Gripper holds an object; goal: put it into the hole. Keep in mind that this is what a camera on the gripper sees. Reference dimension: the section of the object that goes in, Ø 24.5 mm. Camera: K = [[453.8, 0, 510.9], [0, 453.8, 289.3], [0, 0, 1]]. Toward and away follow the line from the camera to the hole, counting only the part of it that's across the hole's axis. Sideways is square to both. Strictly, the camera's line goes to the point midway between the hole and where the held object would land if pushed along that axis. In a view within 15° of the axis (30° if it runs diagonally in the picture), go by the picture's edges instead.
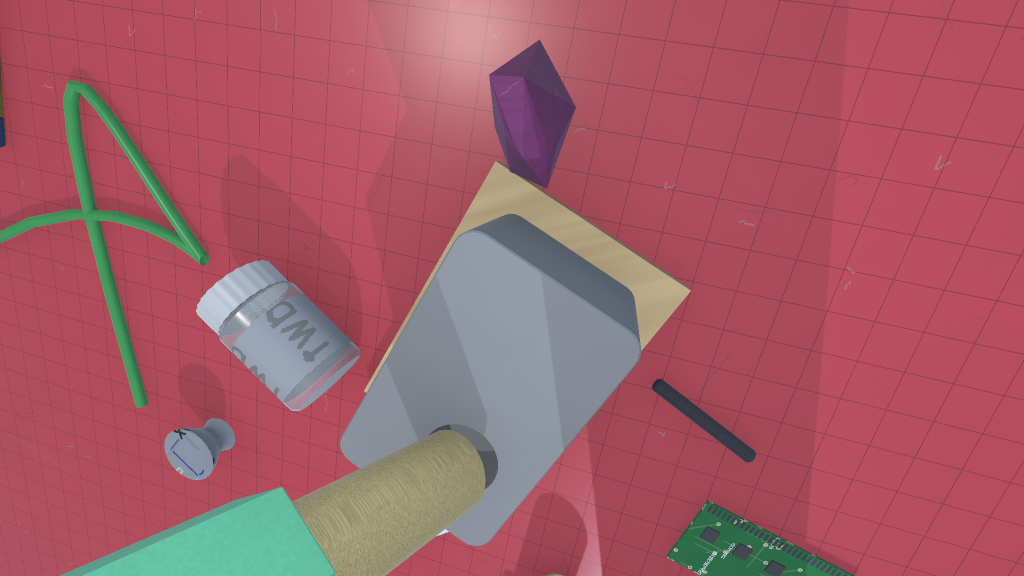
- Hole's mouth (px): (459, 459)
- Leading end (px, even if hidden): (456, 467)
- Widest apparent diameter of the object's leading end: 70 px
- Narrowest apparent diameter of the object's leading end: 49 px
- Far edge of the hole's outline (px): (444, 487)
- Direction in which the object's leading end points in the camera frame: [0.53, -0.06, 0.85]
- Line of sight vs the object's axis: 45 deg
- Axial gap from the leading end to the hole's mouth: 0.40 cm
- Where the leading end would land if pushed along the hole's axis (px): (460, 459)
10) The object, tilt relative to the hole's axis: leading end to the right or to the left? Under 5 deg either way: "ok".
Right
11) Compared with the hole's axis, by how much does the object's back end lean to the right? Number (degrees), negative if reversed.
-22
